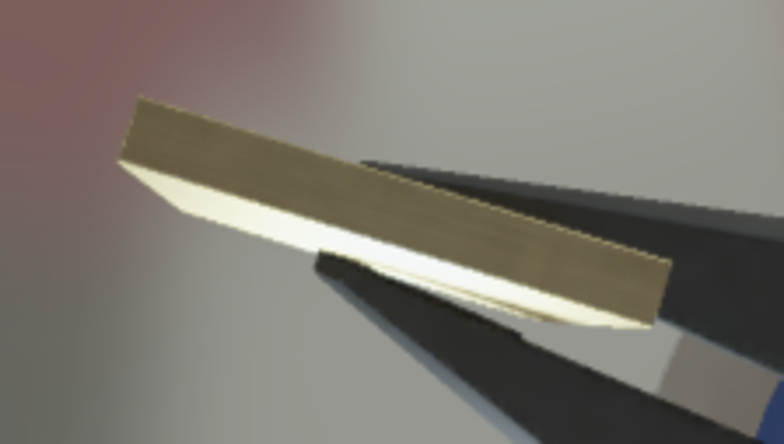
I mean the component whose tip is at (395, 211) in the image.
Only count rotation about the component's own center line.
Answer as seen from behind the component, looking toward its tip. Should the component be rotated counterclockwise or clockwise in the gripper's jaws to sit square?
Counterclockwise
